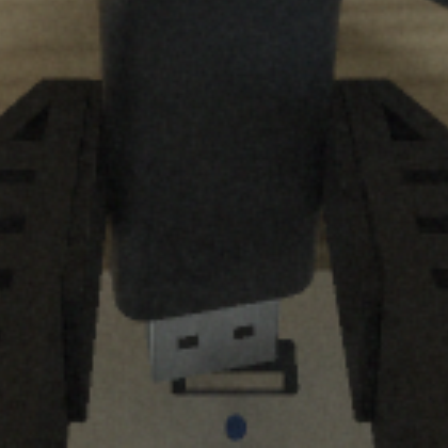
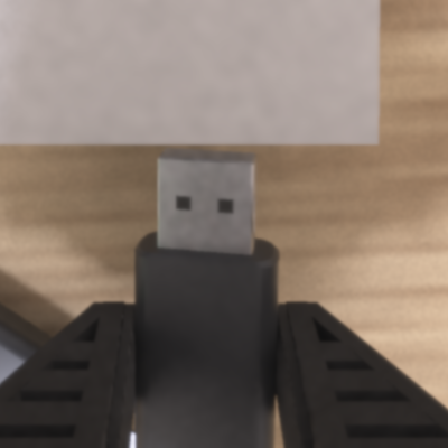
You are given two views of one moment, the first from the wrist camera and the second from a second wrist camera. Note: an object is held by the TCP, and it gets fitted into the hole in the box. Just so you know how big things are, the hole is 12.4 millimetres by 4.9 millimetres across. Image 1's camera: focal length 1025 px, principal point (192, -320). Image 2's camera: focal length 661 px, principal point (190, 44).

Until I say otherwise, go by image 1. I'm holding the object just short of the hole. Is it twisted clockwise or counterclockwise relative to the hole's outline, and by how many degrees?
Counterclockwise, 10 degrees.

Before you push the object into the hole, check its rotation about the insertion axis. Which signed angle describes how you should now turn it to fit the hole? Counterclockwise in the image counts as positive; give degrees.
-10°

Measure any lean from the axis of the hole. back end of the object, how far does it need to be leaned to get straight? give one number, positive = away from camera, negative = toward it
-6°

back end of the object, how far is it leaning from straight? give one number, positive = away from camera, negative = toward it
+6°

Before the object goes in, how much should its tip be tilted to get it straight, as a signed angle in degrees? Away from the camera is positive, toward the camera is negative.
+6°

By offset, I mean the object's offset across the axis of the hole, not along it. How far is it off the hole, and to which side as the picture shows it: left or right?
2.3 mm to the left

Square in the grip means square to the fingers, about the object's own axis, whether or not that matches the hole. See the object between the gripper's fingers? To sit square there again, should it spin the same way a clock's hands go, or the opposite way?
It should spin the same way as a clock's hands, by 10°.
